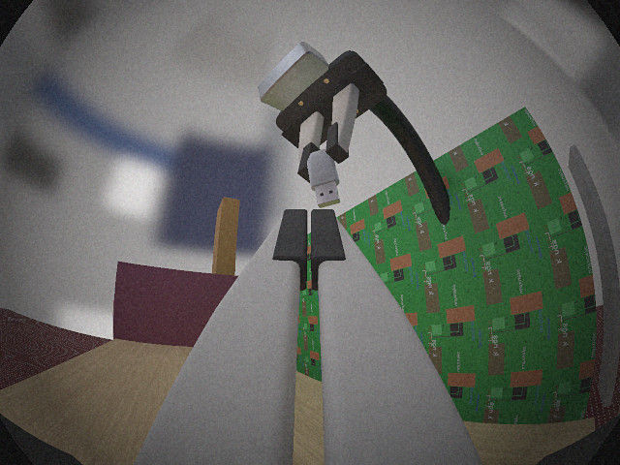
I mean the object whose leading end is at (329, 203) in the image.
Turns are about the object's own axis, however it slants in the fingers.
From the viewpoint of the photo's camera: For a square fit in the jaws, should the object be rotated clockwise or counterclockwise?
counterclockwise

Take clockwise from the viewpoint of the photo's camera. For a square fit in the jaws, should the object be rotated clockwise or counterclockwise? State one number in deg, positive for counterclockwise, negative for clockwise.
27

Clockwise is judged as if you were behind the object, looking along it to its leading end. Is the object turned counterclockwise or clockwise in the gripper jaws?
counterclockwise
